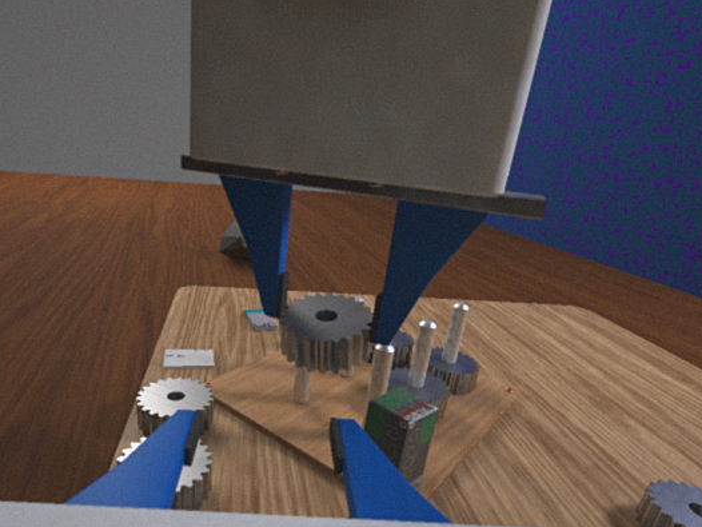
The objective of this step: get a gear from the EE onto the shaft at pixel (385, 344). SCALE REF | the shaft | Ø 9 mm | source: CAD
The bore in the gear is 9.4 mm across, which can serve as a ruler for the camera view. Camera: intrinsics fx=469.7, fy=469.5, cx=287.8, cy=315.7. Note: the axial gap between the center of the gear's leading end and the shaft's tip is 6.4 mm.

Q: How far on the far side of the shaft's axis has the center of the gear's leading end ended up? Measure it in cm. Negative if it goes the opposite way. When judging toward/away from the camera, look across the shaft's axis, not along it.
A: -2.6
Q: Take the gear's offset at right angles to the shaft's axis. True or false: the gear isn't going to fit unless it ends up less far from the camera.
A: False
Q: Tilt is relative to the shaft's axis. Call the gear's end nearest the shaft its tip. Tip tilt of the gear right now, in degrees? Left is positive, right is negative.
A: -5°
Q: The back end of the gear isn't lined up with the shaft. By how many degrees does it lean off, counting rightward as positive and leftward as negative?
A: -5°
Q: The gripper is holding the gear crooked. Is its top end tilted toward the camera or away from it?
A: toward
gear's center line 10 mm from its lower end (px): (326, 325)
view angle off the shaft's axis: 67°
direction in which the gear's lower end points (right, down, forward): [0.04, 0.85, 0.52]
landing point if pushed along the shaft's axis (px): (324, 358)
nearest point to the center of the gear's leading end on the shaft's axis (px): (387, 332)
